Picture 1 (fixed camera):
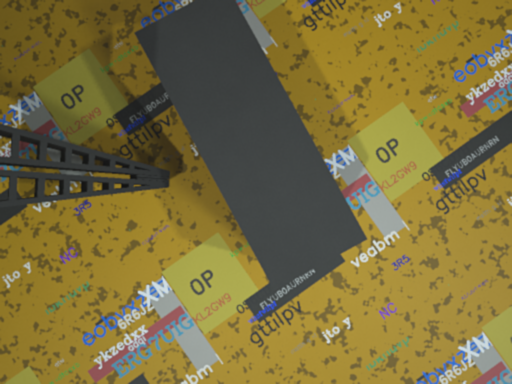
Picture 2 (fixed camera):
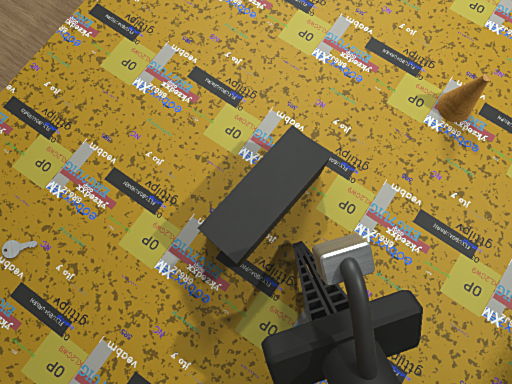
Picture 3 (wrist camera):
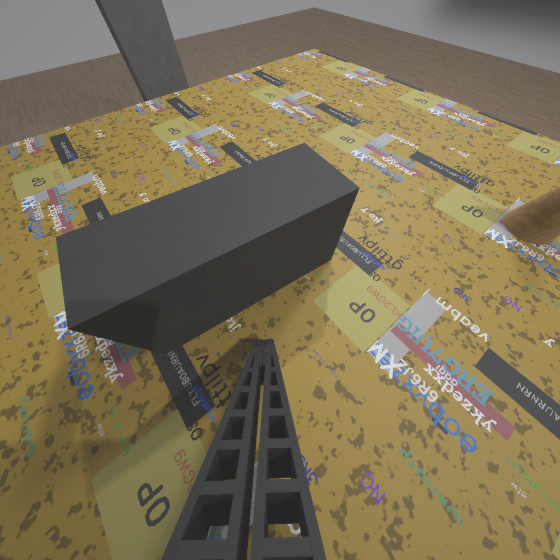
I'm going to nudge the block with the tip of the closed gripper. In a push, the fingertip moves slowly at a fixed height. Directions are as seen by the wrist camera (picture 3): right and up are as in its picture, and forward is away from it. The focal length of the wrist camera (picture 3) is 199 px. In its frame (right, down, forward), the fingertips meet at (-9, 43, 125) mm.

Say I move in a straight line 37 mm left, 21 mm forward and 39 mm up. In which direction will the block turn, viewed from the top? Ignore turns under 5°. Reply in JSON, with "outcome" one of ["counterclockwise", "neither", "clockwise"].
{"outcome": "clockwise"}
